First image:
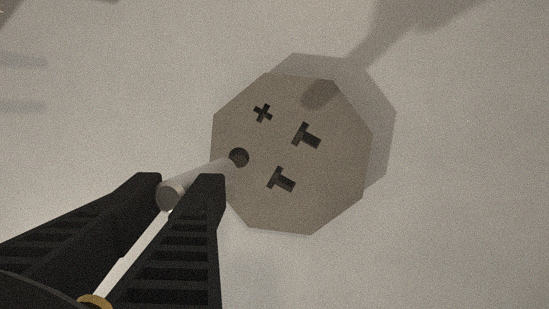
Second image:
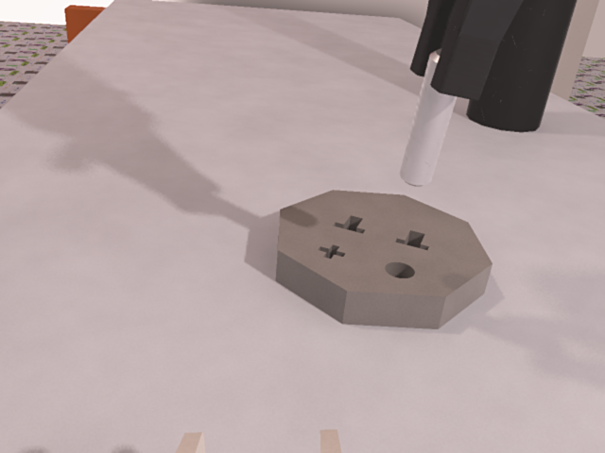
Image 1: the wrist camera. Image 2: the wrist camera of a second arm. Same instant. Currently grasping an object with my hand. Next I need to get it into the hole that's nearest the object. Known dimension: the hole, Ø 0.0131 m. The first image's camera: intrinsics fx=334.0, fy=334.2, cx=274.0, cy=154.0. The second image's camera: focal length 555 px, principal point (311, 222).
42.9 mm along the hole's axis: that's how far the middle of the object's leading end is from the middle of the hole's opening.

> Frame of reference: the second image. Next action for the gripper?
Tilt the object's tail end 4° left and 11° to the far side, pivoting on its tip. Shift the object 1.1 mm right. Then guide it straight in.
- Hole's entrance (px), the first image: (238, 157)
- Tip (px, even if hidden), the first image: (225, 169)
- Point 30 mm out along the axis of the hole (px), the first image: (230, 167)
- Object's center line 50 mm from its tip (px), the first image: (170, 197)
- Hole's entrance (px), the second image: (399, 270)
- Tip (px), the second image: (414, 179)
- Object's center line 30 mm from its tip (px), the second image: (433, 112)
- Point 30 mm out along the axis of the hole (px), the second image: (411, 208)
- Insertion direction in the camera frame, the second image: [-0.09, 0.88, 0.46]
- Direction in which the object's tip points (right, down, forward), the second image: [-0.11, 0.77, 0.63]
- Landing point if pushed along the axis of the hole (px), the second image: (397, 270)
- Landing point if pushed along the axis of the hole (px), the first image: (239, 155)

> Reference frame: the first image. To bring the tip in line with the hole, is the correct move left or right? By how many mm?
Left, 0.1 mm

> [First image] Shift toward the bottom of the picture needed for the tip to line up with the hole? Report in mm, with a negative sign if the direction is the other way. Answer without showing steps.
1.2

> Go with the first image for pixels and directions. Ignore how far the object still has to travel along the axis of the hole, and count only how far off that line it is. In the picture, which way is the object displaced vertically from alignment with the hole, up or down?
Up
